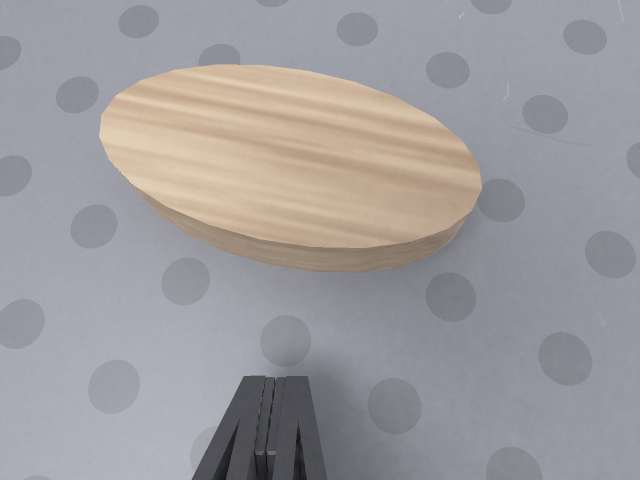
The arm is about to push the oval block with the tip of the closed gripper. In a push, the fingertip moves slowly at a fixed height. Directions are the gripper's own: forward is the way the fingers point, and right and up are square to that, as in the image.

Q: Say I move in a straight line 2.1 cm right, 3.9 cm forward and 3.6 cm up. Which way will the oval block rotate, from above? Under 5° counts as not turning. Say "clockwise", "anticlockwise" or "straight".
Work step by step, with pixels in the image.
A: The push goes from (278, 404) to (387, 135).
In the image, it goes mostly up.
The center of mass is at (288, 169).
The push's line passes right of the center of mass.
Pushing up, right of the center of mass, turns it counterclockwise.
Answer: anticlockwise
